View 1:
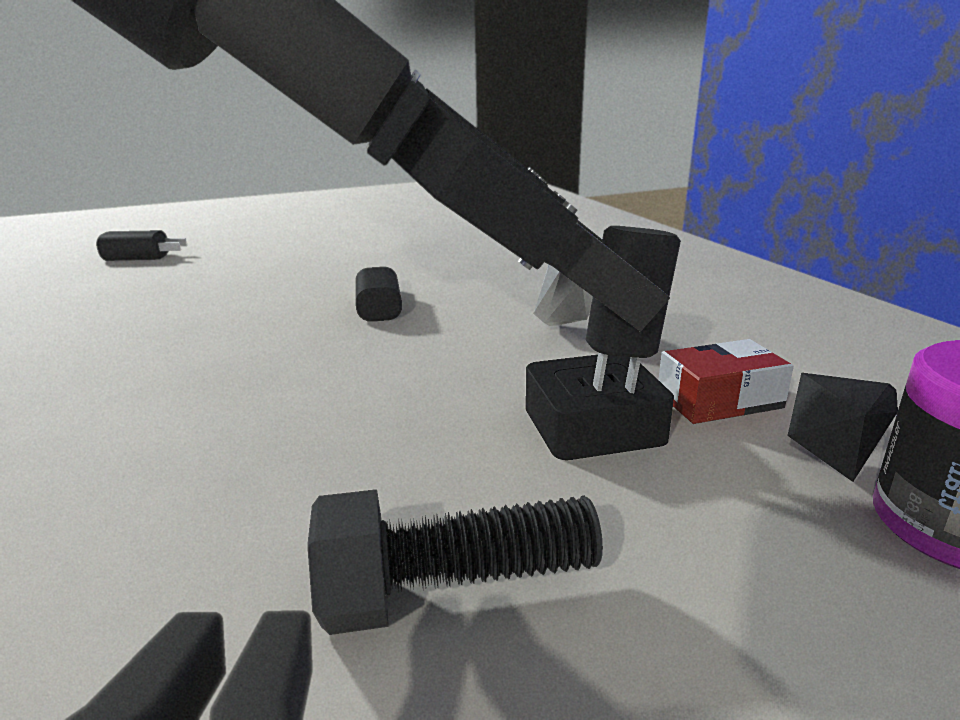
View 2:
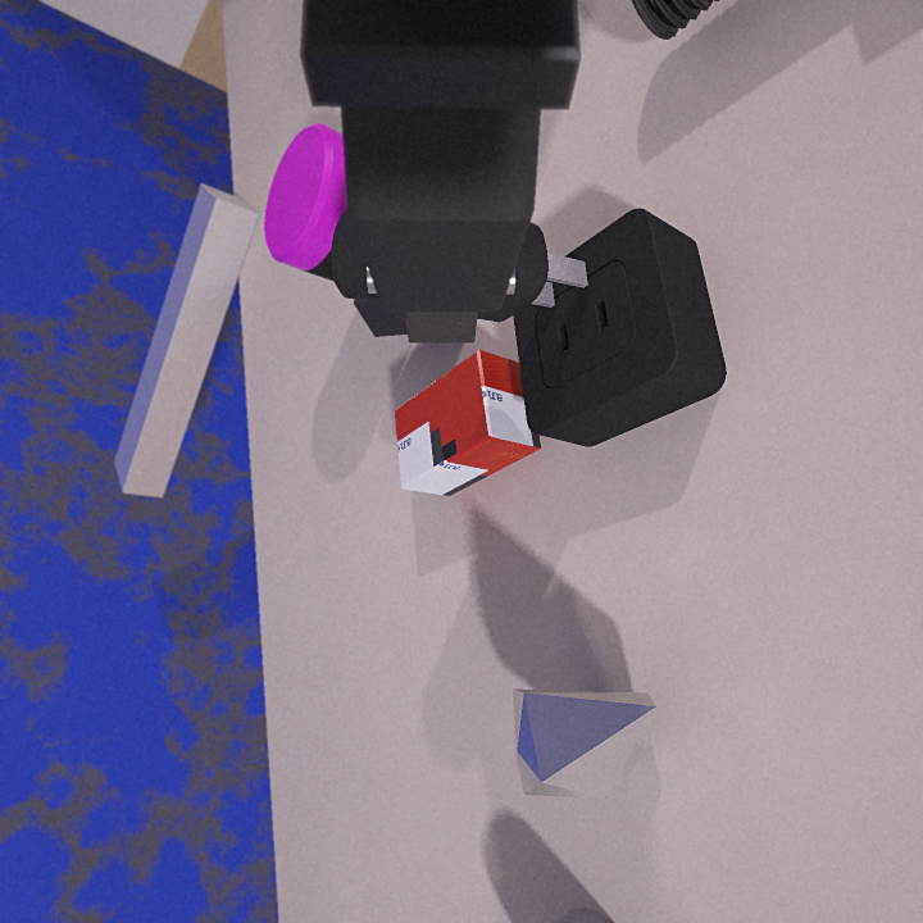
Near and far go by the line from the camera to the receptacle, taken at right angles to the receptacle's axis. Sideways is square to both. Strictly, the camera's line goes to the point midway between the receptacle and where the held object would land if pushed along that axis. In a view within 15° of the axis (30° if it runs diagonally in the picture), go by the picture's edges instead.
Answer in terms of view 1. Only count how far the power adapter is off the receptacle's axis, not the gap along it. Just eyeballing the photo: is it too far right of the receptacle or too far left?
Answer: It's too far right.
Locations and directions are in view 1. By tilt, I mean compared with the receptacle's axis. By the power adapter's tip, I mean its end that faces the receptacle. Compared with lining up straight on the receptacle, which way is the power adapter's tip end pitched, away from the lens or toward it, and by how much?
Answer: Toward the lens, 8°
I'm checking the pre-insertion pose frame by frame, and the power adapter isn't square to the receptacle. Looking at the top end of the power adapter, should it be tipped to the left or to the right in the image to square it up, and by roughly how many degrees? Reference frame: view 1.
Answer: To the left, about 6°
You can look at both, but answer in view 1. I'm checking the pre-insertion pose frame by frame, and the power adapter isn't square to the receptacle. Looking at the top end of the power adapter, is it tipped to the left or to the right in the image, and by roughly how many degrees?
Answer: To the right, about 6°
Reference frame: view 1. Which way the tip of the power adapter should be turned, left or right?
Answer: It should be turned to the right.
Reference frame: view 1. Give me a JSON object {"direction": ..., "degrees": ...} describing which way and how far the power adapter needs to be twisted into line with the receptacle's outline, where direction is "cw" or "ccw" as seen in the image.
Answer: {"direction": "ccw", "degrees": 7}
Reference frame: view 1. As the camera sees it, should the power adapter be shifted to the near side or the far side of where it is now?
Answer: the far side
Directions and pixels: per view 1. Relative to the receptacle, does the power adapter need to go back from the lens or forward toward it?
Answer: Back from the lens, 10 mm.
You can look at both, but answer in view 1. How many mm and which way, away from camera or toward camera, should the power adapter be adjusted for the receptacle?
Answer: 10 mm away from the camera.
